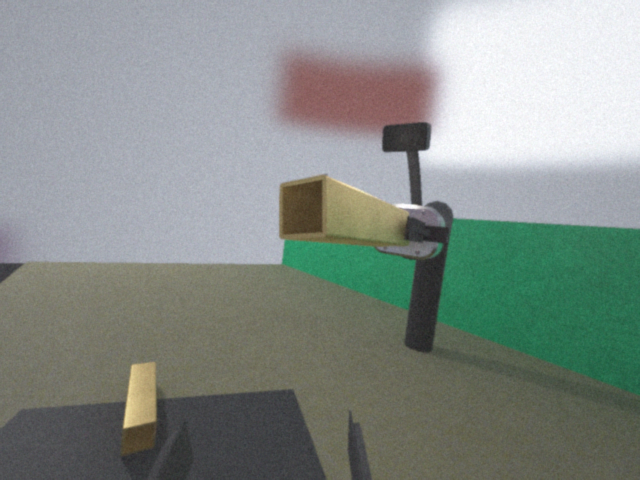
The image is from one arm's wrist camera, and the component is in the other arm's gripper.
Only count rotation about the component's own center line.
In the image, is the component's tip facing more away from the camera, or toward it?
toward
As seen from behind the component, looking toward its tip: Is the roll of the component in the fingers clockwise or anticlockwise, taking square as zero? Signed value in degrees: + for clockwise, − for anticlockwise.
10
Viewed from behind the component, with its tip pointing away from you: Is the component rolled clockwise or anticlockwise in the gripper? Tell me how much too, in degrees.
10 degrees clockwise
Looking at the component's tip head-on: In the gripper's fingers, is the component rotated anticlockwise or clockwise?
anticlockwise
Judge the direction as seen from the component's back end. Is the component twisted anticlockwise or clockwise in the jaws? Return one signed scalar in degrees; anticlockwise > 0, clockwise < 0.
-10
